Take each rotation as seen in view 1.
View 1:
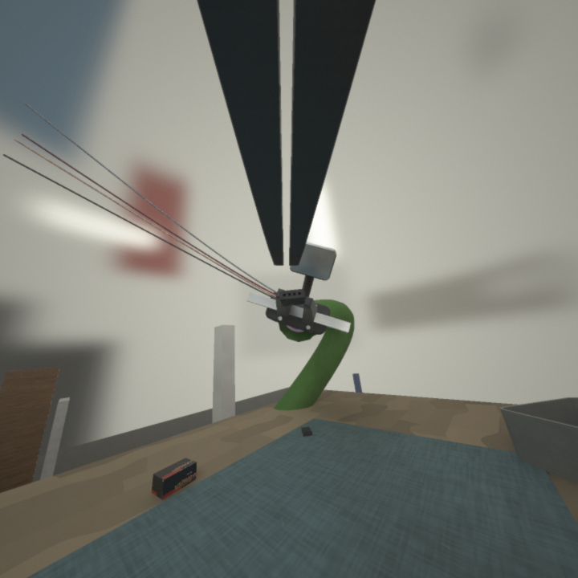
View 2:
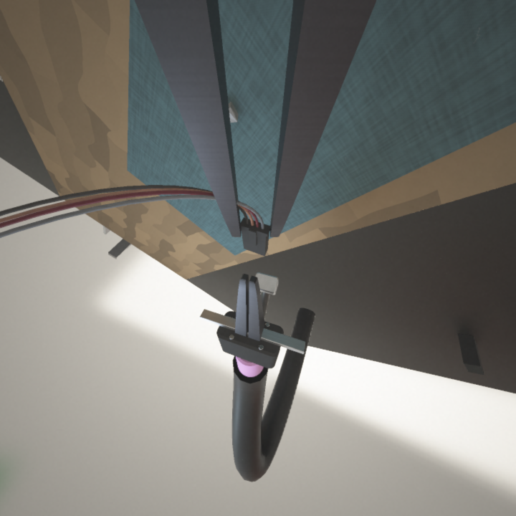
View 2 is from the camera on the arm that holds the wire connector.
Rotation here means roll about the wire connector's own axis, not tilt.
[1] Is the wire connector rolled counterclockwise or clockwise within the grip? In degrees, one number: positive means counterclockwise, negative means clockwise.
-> 22.9

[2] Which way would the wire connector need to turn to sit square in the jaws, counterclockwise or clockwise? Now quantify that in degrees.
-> clockwise, 22.9°

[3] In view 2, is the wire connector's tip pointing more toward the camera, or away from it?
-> away
